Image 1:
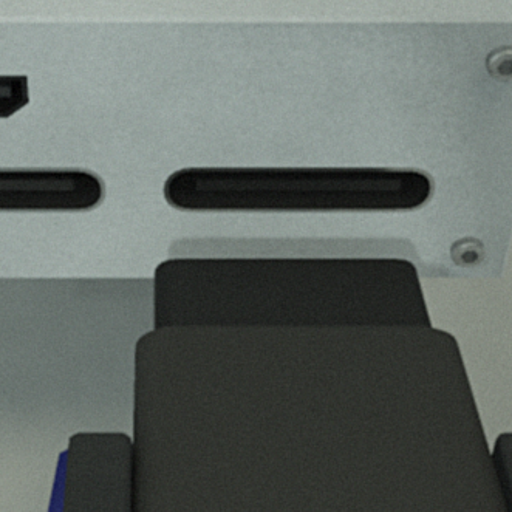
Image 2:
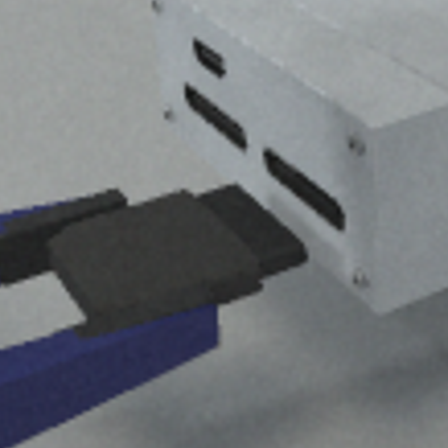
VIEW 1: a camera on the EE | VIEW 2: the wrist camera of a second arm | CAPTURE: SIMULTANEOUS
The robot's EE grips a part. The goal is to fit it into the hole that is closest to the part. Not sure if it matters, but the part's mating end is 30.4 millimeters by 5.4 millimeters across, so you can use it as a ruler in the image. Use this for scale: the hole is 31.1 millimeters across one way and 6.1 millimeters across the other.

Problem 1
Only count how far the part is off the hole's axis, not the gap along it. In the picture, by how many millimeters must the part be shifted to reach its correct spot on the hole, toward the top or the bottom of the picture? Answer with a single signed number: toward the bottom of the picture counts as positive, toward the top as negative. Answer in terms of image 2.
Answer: -4 mm
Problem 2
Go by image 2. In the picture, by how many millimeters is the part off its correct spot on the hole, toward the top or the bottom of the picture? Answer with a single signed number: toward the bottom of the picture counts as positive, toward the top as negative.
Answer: +4 mm
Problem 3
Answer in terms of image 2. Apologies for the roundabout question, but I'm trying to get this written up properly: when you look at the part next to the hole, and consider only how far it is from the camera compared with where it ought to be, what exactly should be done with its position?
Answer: Move it closer to the camera
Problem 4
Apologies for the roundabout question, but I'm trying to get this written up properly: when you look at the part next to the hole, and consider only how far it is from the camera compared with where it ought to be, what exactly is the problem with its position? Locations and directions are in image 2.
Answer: It's too far from the camera
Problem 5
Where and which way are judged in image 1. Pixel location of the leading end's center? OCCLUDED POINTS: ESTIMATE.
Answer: [284, 273]
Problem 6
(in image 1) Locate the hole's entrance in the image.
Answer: [299, 190]
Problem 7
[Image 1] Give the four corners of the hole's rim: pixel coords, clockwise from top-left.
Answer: [169, 170], [432, 170], [425, 208], [169, 208]
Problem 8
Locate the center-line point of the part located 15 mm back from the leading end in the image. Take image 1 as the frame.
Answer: [300, 387]
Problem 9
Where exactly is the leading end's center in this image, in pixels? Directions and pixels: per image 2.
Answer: [269, 221]
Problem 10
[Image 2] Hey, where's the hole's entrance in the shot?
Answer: [302, 187]
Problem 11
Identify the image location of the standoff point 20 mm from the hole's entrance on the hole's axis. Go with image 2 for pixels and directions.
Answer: [212, 217]
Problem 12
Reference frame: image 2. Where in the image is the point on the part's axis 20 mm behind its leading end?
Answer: [179, 252]
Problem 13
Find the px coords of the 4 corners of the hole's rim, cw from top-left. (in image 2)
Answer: [263, 144], [343, 207], [344, 235], [265, 169]
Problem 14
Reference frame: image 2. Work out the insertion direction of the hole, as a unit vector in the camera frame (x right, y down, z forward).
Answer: [0.88, -0.25, 0.39]
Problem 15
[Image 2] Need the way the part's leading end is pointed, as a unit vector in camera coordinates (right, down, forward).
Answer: [0.88, -0.25, 0.39]
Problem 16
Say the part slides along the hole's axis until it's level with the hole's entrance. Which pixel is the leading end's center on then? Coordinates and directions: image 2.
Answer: [298, 211]
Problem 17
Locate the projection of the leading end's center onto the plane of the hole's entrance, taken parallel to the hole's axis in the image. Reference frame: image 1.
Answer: [279, 230]
